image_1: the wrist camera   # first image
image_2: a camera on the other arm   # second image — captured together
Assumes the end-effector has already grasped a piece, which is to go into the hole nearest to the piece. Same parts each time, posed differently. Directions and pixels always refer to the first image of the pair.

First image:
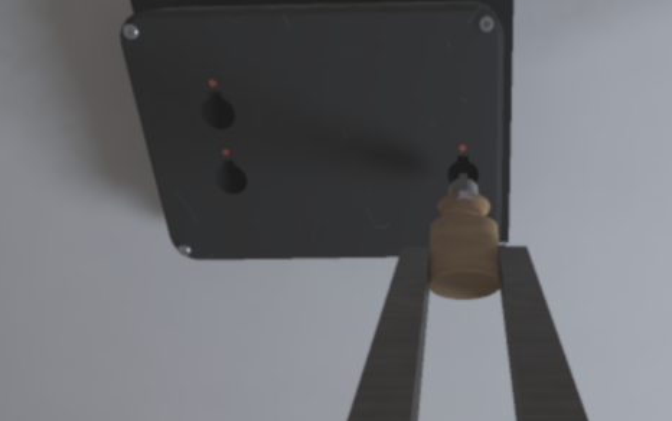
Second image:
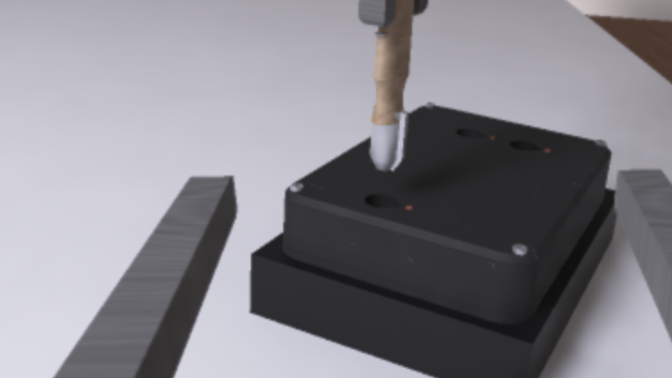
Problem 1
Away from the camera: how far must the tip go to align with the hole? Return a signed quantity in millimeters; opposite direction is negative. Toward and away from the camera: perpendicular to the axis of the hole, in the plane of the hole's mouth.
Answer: 0
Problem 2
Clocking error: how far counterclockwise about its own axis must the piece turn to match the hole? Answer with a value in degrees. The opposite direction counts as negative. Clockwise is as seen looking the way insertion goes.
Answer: 0
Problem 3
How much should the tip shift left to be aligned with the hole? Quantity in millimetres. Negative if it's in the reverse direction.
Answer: 0
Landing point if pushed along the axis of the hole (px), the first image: [463, 175]
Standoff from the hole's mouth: 11 mm

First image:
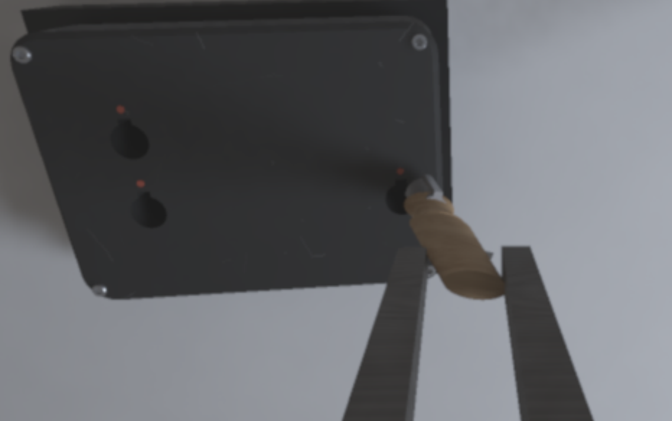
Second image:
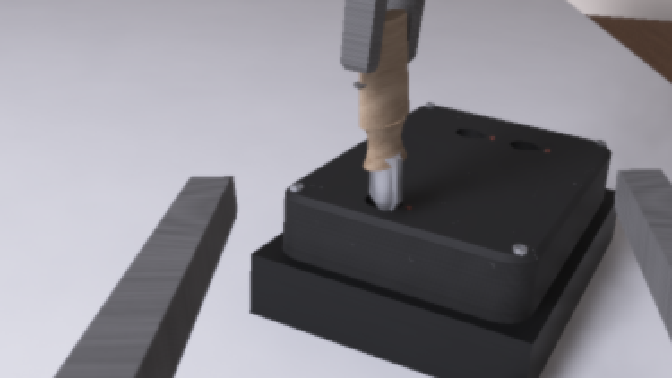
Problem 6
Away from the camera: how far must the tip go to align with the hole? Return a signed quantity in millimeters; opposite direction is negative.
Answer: 4
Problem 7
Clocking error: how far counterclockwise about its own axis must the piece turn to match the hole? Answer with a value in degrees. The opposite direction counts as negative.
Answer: 21
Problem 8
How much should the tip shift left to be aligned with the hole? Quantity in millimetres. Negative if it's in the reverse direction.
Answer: 5
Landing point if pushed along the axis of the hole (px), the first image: [418, 186]
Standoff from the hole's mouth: 2 mm

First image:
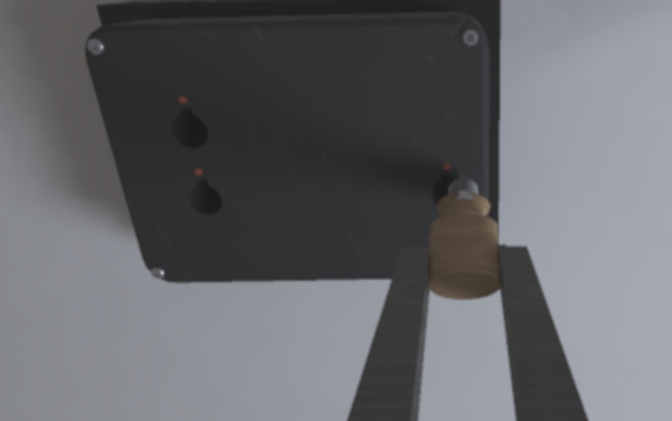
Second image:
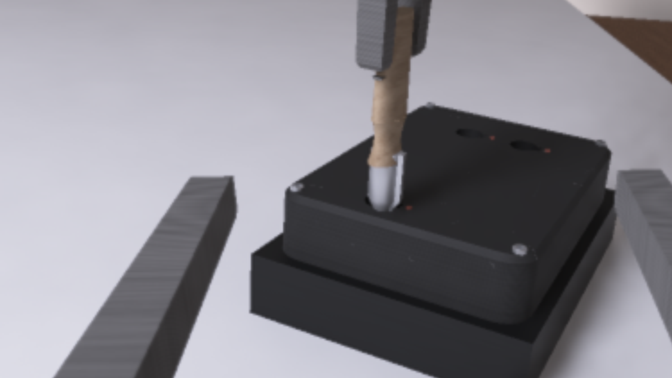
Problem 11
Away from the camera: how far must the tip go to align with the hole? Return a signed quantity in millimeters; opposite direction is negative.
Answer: 3
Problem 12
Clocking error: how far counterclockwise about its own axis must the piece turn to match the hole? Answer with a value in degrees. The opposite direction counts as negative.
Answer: 0
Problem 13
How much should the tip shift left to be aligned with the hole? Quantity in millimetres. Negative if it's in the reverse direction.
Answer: 5
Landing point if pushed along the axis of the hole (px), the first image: [463, 187]
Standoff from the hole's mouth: 0 mm

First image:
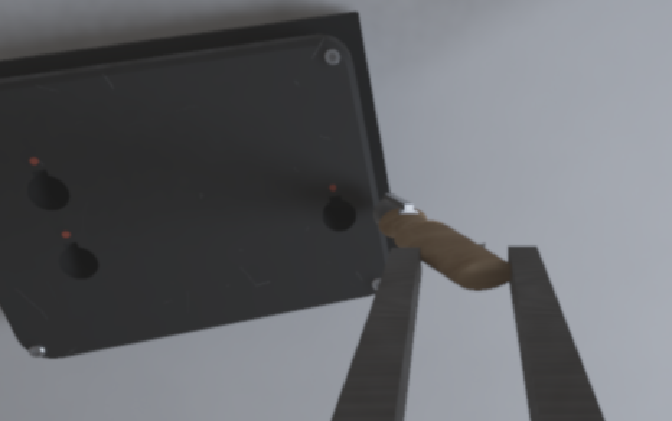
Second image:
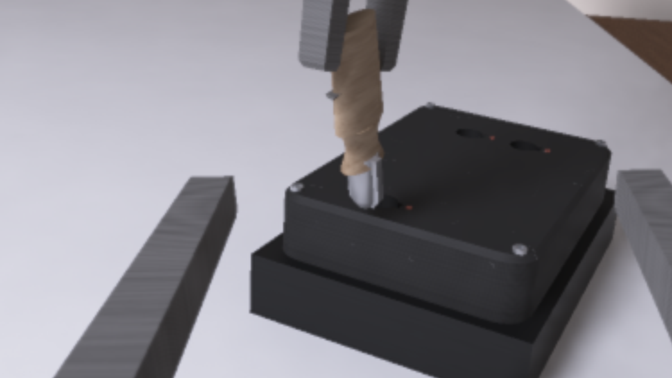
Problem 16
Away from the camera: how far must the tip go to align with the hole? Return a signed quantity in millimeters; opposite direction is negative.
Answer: 3
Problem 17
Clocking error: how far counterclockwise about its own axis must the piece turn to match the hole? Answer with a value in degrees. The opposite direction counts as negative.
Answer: 14
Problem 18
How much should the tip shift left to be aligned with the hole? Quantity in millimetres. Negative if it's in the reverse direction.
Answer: 14
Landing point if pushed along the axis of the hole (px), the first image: [381, 204]
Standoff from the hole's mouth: 5 mm
